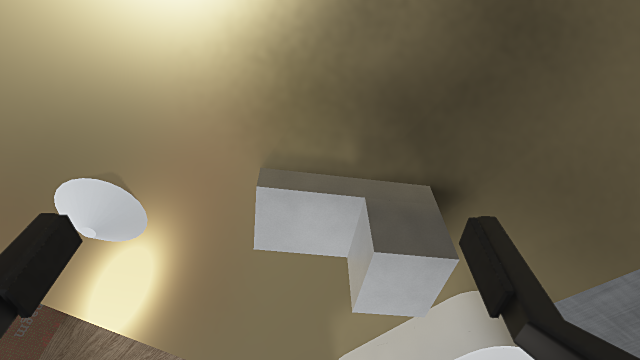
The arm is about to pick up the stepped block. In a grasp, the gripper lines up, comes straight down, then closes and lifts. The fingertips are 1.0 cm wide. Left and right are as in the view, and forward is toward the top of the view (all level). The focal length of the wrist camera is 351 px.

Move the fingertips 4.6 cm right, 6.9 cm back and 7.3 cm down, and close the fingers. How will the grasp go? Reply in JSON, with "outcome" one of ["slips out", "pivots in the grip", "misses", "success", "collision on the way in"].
{"outcome": "success"}

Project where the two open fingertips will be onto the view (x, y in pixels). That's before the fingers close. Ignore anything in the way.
(292, 218) and (470, 219)
